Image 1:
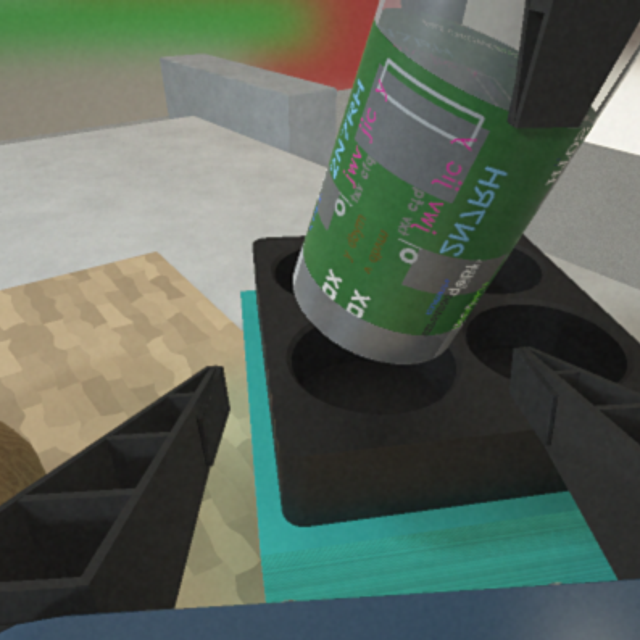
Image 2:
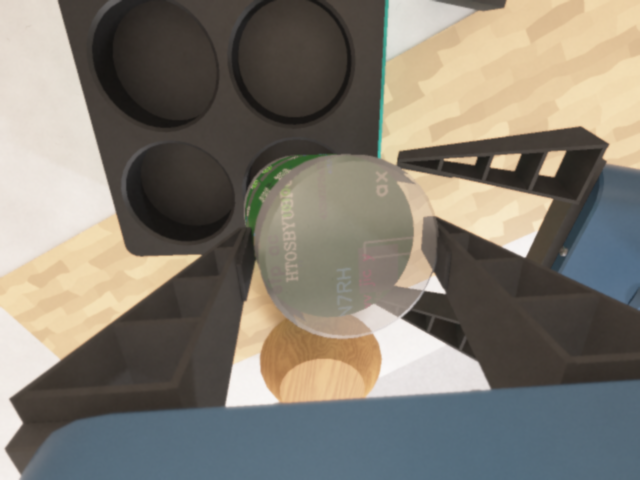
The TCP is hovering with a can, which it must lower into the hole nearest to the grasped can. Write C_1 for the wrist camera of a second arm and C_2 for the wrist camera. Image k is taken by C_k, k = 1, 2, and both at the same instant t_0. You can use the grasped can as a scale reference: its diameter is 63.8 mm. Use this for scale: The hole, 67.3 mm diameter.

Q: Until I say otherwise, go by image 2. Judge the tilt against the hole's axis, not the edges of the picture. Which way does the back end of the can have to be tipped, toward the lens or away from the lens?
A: Away from the lens
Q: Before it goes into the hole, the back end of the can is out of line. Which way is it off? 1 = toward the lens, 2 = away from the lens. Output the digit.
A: 1
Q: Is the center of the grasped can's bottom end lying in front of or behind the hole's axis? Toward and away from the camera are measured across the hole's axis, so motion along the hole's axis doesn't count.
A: behind
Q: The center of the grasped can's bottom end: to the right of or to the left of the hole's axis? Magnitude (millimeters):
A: 0.7 mm right
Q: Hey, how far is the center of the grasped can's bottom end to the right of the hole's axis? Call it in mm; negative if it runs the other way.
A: 0.7
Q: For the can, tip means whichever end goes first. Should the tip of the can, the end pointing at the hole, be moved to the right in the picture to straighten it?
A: Yes
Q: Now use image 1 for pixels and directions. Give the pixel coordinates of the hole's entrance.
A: (374, 355)
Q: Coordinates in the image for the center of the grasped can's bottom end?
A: (374, 304)
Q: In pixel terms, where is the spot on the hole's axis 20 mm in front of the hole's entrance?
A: (377, 313)
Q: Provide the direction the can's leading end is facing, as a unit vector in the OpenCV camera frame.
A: [-0.31, 0.64, 0.71]
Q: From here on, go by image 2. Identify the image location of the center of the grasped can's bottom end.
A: (298, 210)
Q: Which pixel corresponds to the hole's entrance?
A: (297, 192)
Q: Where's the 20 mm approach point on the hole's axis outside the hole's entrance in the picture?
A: (297, 204)
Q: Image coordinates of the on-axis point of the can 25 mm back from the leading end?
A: (306, 216)
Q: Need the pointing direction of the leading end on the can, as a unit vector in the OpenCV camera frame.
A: [-0.23, -0.20, 0.95]
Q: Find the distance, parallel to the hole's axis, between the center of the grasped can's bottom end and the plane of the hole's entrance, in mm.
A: 24.4 mm
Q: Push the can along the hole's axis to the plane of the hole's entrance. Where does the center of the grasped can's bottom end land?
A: (298, 195)
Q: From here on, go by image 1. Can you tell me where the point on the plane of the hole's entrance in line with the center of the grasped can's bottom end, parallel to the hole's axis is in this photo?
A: (369, 356)
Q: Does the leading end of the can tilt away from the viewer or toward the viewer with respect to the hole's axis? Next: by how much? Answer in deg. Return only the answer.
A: 7° away
